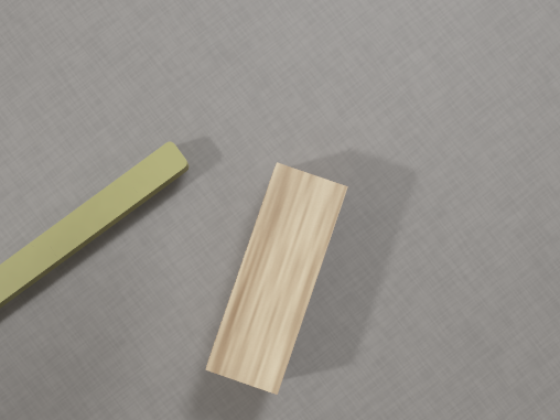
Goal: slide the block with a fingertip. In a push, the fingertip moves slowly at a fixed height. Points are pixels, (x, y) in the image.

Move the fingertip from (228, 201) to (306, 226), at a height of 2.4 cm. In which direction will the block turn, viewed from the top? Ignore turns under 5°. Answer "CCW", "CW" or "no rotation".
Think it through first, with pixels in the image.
In the image, it goes mostly right.
The center of mass is at (275, 276).
The push's line passes above the center of mass.
Pushing right, above the center of mass, turns it clockwise.
Answer: CW
